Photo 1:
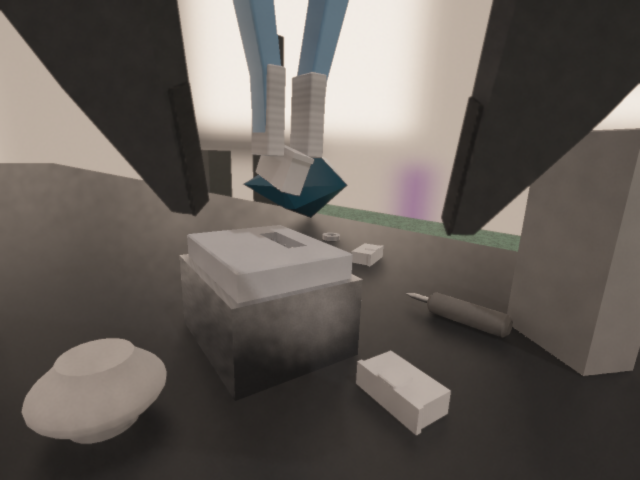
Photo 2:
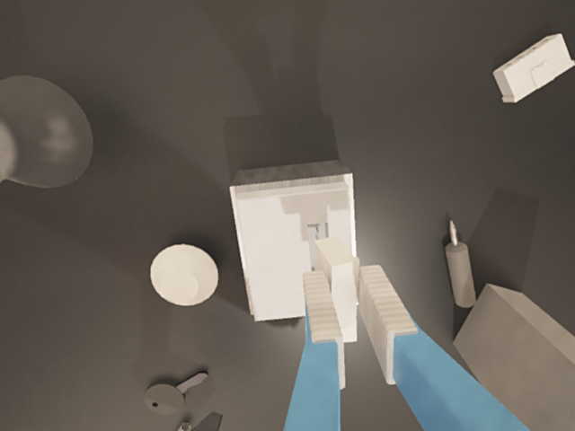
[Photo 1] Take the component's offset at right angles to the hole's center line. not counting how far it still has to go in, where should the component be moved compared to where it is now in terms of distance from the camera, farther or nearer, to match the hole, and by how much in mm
nearer, 5 mm
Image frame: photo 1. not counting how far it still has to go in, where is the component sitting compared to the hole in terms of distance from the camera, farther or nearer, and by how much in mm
farther, 5 mm
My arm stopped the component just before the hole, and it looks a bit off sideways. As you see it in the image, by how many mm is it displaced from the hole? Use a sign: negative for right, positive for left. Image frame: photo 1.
+2 mm
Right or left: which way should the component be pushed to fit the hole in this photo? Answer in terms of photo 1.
It should be pushed to the right.
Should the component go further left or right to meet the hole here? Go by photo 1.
right
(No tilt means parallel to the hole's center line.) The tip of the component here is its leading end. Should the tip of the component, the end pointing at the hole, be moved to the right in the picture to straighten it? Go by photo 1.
Yes
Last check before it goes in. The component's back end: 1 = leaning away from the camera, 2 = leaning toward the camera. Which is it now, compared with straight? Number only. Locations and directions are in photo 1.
2
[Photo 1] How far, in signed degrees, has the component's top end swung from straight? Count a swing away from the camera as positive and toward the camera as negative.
-3.7°
